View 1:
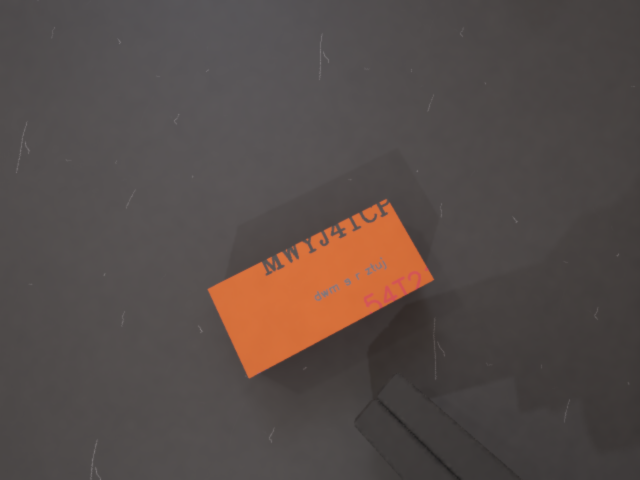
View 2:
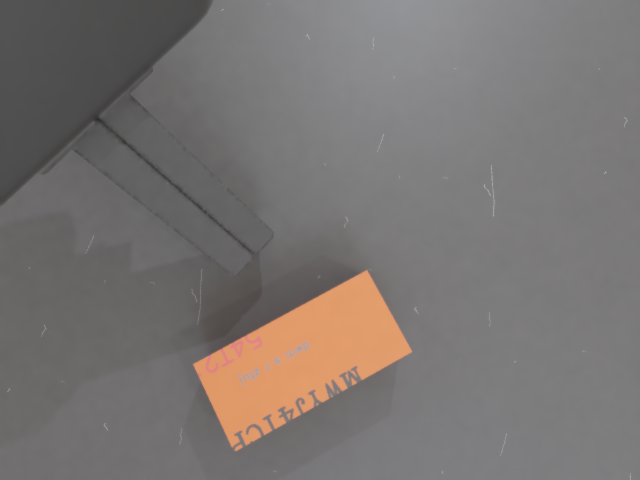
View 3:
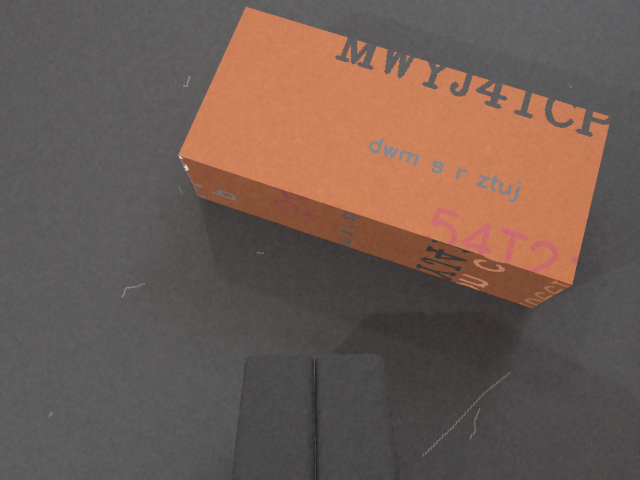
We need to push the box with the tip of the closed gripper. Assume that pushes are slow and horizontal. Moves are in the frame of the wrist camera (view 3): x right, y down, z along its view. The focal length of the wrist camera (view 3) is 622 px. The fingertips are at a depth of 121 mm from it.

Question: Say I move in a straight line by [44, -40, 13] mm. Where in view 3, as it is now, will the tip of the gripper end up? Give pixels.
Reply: [522, 184]

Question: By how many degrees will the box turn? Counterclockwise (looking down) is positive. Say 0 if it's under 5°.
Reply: 34
